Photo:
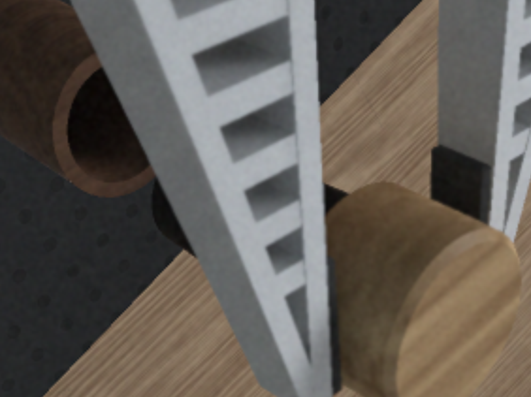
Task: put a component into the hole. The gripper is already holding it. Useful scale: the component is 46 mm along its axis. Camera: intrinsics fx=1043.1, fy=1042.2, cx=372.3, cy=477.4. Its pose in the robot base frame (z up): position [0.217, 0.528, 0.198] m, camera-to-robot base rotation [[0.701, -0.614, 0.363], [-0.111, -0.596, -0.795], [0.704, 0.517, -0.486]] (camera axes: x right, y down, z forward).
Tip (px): (195, 191)
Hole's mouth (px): (121, 123)
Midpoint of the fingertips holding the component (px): (388, 330)
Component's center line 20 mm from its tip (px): (299, 247)
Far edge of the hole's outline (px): (162, 148)
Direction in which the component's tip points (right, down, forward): [-0.73, -0.48, 0.50]
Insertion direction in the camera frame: [-0.70, -0.52, 0.49]
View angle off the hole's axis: 39.8 deg
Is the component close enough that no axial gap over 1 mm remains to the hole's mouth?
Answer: No
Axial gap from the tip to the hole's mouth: 15 mm
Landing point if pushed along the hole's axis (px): (127, 149)
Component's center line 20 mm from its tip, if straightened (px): (296, 254)
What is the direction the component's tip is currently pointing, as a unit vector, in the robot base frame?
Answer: [-0.04, -0.03, -1.00]
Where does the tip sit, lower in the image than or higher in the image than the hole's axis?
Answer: Lower
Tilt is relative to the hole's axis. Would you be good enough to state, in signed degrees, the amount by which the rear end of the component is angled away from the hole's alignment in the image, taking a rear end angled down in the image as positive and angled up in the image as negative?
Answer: -2.7°
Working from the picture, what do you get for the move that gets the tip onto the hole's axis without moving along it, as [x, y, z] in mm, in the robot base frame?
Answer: [0.5, 4.0, 0.0]
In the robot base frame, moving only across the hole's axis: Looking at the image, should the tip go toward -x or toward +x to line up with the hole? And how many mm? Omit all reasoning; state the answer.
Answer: 1 mm +x
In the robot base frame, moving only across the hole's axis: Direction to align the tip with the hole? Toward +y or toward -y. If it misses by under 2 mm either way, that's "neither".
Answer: +y
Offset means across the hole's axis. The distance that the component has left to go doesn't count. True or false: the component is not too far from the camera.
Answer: False
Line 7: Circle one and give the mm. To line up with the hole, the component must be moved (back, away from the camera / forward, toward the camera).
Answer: Forward, toward the camera, 3 mm
